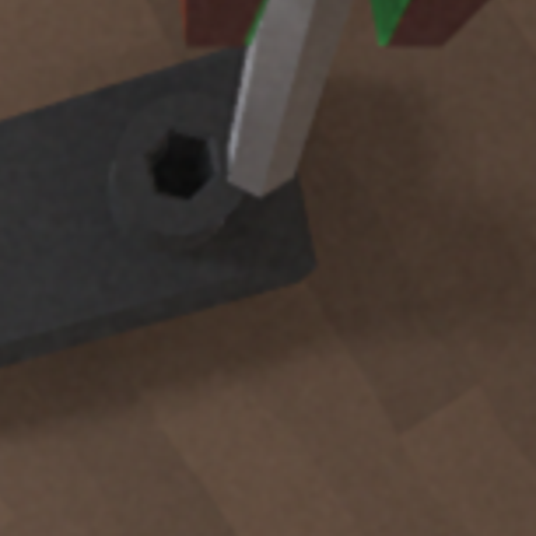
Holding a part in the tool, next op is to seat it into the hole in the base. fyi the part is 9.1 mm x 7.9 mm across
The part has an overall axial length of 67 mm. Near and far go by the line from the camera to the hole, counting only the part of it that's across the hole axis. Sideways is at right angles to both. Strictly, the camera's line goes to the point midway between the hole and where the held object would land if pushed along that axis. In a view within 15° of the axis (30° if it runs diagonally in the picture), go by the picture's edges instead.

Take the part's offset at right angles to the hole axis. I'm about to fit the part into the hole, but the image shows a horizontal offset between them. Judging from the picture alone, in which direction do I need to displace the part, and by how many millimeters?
Left, 8.8 mm.
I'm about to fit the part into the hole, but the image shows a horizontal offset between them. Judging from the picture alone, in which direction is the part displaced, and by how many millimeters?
Right, 8.8 mm.
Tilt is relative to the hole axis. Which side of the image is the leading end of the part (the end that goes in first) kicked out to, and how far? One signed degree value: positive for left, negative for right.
-8°
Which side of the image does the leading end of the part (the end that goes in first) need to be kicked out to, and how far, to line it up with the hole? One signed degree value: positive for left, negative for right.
8°
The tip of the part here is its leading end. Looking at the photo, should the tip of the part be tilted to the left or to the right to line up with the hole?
To the left.
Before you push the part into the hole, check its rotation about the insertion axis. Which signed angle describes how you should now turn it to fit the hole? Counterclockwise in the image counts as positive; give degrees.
+15°
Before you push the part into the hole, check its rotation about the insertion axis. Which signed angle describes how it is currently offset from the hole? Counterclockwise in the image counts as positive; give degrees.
-15°
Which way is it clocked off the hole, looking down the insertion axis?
Clockwise
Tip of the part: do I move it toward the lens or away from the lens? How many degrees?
Away from the lens, 2°
